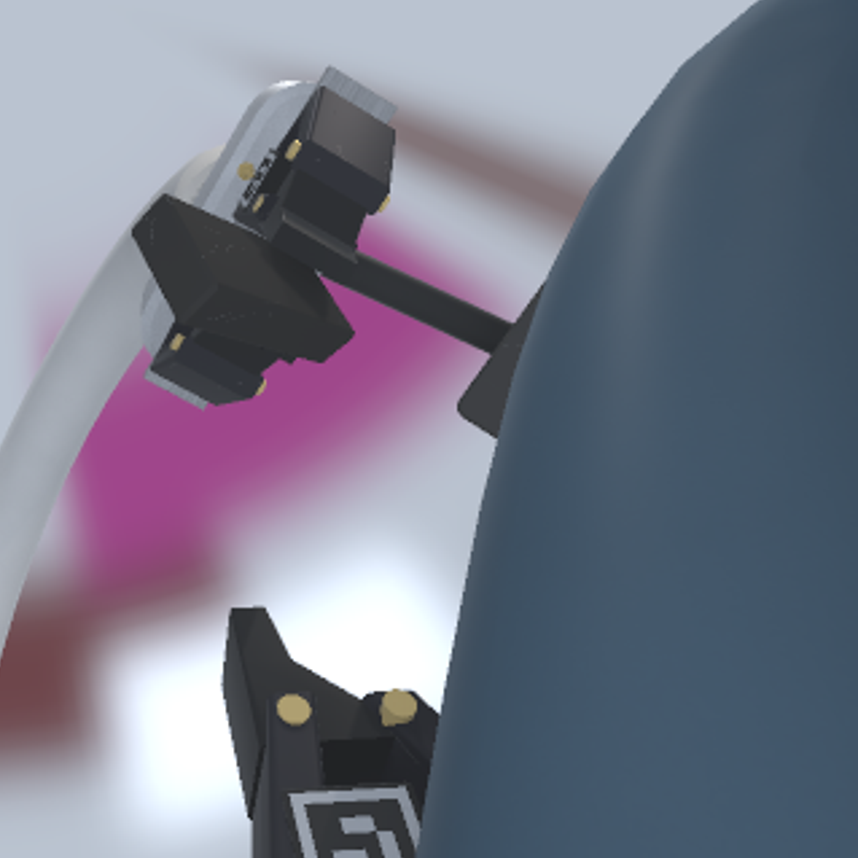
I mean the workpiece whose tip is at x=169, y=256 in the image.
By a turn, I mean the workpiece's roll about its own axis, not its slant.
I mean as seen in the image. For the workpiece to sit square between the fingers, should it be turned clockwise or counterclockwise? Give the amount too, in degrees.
17.7 degrees counterclockwise
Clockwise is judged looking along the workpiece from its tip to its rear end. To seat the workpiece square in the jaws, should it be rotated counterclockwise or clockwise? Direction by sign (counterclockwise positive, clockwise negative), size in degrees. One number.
+17.7
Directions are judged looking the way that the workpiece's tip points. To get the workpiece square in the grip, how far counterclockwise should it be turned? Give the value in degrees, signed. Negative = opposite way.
-17.7
